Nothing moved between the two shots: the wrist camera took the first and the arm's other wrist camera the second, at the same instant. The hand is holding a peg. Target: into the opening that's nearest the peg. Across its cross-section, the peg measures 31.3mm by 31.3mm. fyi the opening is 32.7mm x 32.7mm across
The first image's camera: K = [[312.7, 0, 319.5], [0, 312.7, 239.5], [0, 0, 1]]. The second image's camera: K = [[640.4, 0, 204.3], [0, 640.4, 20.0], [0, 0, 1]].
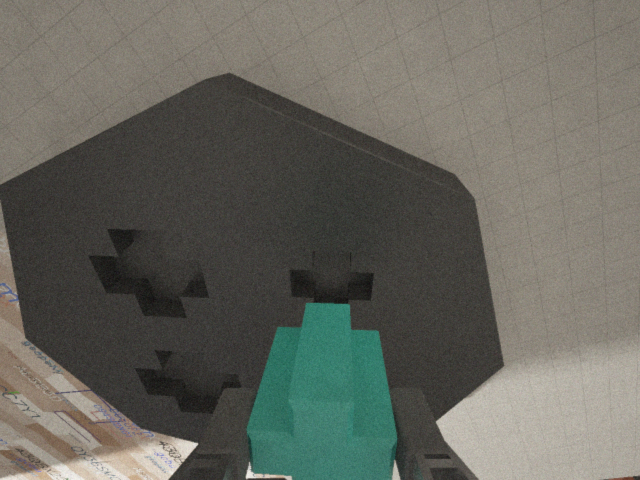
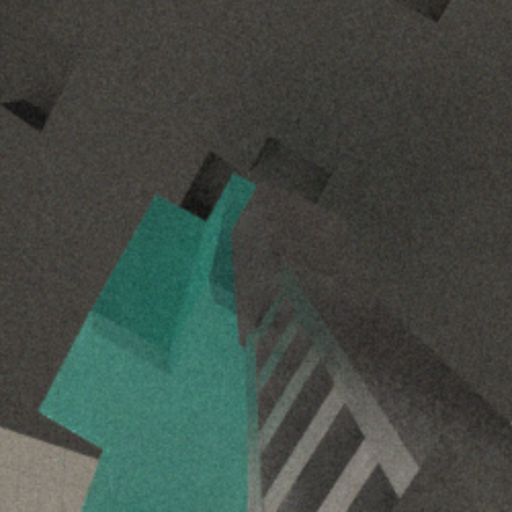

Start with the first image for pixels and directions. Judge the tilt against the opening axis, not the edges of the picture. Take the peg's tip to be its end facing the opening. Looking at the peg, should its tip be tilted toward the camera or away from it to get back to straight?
toward

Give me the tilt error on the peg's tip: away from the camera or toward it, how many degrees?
Away from the camera, 11.3°

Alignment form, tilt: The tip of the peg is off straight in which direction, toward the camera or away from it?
The tip is off straight by 11.3° away from the camera.
